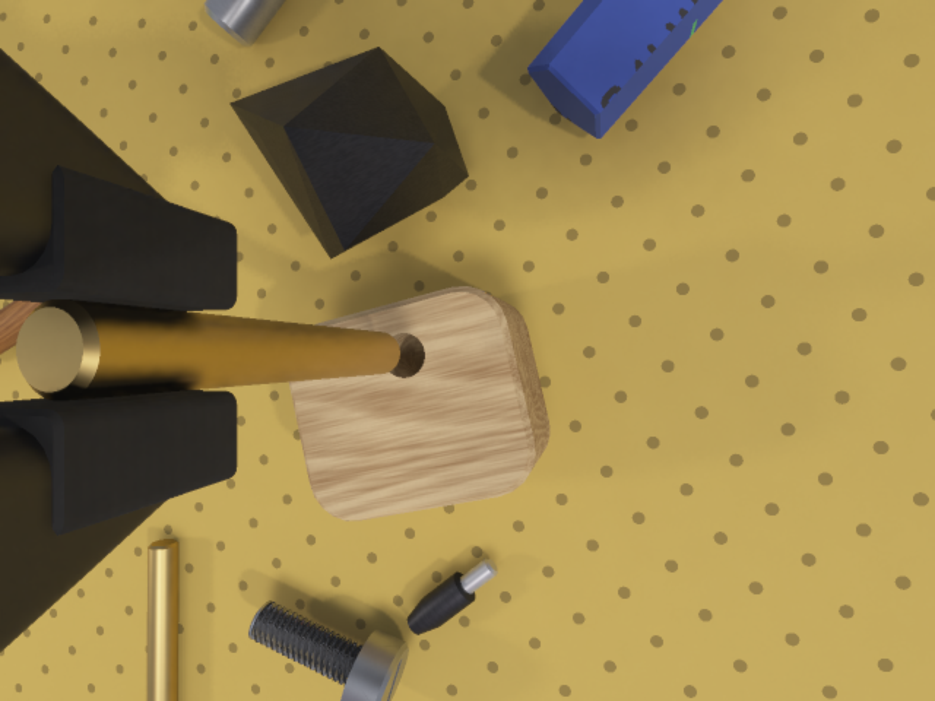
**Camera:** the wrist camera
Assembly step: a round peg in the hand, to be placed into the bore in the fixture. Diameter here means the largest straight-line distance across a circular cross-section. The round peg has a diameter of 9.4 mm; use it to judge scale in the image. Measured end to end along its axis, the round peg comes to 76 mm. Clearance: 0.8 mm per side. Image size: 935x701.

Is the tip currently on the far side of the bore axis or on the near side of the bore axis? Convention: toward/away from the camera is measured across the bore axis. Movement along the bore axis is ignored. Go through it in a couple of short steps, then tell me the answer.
Tip at (381, 353), bore at (403, 355)
Gap along the axis ≈ 11.7 mm
Pushed straight in, it lands at (400, 353)
Its miss has a component of 3.1 px to the far side
Scale that way ≈ 3.89 px/mm
Offset = 3.1 / 3.89 = 0.8 mm
So: far side

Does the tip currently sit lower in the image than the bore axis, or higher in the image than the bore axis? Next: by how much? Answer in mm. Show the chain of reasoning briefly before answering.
Tip at (381, 353), bore at (403, 355)
Gap along the axis ≈ 11.7 mm
Pushed straight in, it lands at (400, 353)
Its miss has a component of 2.5 px toward the top of the picture
Scale that way ≈ 4.13 px/mm
Offset = 2.5 / 4.13 = 0.6 mm
So: higher, 0.6 mm

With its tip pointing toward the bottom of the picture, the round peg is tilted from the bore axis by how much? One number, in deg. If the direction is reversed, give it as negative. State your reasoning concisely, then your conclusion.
Tip at (381, 353)
50 mm back along its center line: (237, 351)
If it were straight, that would be at (236, 353)
The difference has a component of 2.1 px toward the top of the picture
At about 7.39 px/mm, that's 2.1 / 7.39 = 0.3 mm
Its tail end leans asin(0.3 / 50) = 0° that way
So: 0

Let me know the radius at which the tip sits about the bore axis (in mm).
1.0 mm
